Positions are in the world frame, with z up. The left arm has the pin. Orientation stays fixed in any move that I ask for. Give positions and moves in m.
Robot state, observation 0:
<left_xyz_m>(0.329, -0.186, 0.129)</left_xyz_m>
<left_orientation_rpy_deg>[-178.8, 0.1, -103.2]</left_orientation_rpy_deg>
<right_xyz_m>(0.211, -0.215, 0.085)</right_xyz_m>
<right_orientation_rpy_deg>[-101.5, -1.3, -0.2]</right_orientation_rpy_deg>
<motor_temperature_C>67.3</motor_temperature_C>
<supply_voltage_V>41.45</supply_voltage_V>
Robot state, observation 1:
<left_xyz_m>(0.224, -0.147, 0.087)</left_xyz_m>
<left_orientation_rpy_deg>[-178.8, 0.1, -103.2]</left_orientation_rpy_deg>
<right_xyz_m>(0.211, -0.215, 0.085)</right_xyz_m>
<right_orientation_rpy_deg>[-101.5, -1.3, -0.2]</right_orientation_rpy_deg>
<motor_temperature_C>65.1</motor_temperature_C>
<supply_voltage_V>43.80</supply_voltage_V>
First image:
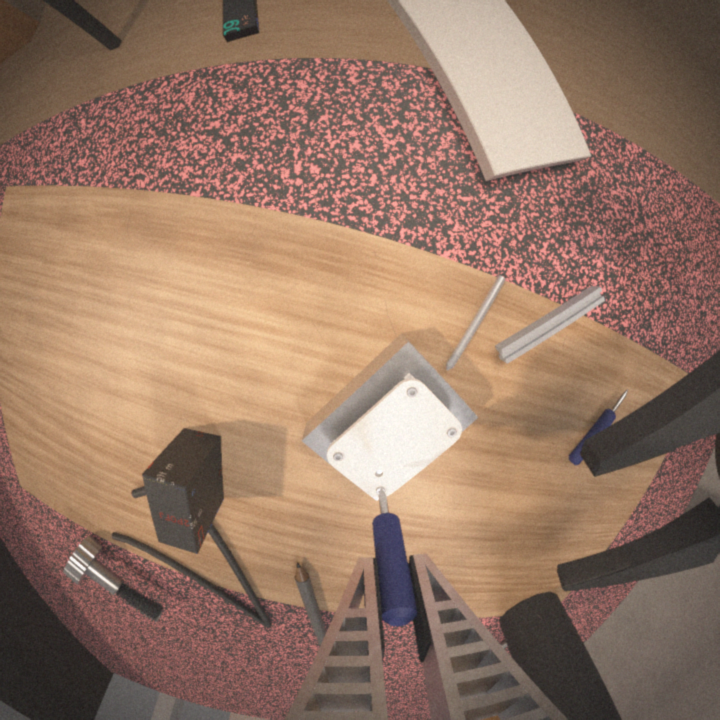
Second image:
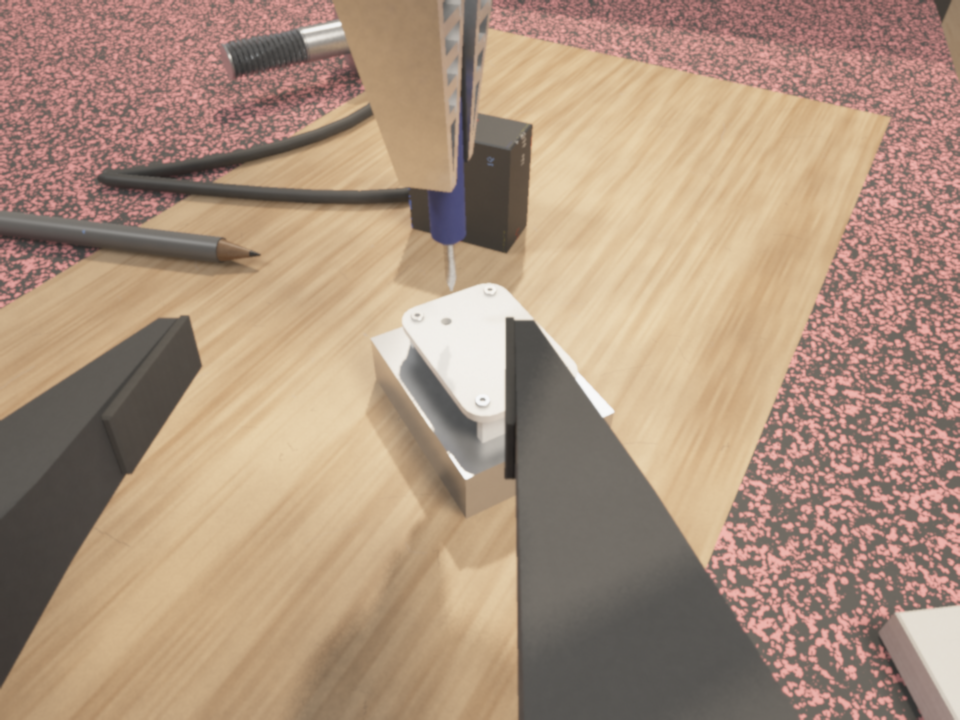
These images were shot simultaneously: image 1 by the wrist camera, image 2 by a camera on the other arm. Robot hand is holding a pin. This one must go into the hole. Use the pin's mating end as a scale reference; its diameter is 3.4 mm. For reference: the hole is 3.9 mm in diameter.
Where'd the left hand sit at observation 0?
(0.329, -0.186, 0.129)
